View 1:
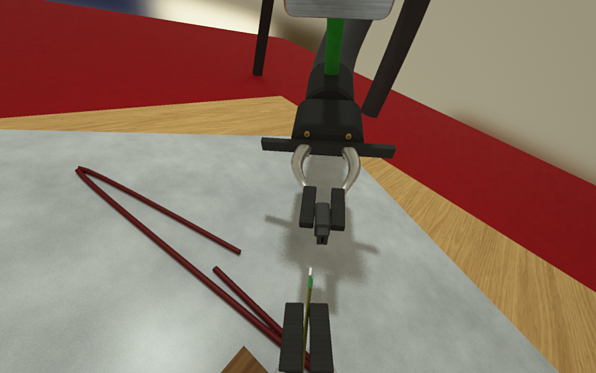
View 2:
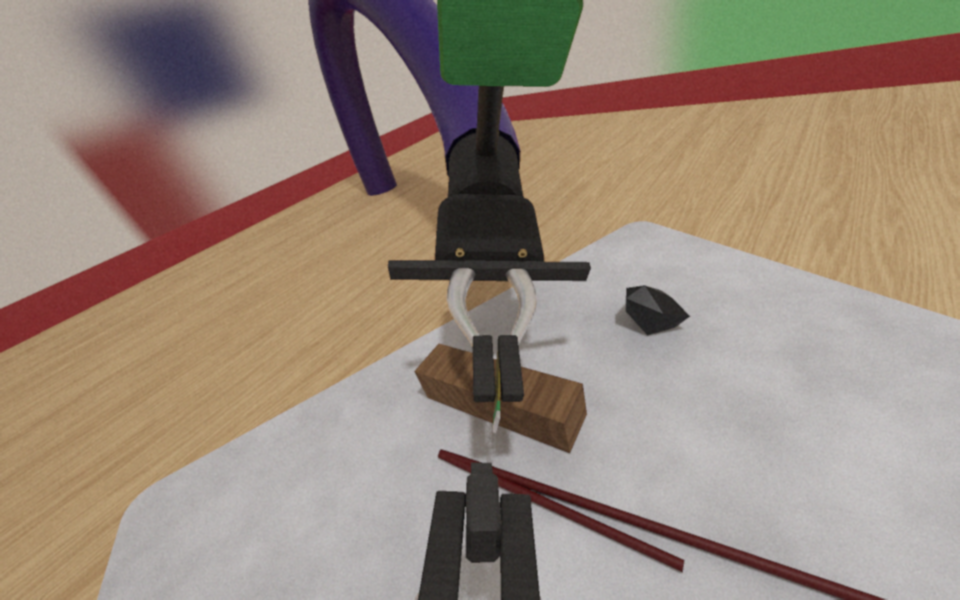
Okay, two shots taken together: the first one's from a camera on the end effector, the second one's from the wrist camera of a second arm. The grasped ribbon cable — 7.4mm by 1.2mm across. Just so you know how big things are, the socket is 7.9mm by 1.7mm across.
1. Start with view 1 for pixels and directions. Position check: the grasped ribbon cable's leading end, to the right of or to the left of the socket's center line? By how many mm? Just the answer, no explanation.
left, 6 mm

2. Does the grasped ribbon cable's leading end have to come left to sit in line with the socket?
no

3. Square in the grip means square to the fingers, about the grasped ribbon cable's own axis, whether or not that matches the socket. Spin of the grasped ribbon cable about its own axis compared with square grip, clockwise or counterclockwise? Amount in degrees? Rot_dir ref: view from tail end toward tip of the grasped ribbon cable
counterclockwise, 10°

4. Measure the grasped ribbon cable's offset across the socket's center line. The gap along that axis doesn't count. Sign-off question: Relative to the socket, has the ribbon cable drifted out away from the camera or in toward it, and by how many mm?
In toward the camera, 4 mm

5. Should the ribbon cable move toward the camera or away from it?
away

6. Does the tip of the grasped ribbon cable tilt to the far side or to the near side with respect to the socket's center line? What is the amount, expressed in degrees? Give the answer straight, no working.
far side, 1°

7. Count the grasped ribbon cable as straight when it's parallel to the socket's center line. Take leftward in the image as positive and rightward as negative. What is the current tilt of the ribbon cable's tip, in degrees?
-5°

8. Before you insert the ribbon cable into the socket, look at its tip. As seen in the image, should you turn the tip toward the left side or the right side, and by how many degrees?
The left side, 5 degrees

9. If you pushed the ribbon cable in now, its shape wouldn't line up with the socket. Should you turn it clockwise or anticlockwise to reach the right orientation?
Turn it clockwise.
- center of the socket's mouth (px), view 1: (322, 240)
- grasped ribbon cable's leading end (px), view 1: (311, 270)
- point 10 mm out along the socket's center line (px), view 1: (322, 255)
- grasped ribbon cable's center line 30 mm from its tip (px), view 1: (305, 333)
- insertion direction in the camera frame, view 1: [0.05, -0.77, 0.64]
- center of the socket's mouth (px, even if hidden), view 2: (481, 476)
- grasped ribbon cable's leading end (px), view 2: (496, 425)
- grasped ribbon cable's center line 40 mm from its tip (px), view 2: (498, 366)
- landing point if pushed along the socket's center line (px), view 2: (500, 467)
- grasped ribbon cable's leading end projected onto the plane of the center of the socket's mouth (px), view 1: (312, 237)

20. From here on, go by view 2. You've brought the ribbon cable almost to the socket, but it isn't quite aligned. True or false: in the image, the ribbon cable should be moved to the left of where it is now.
True
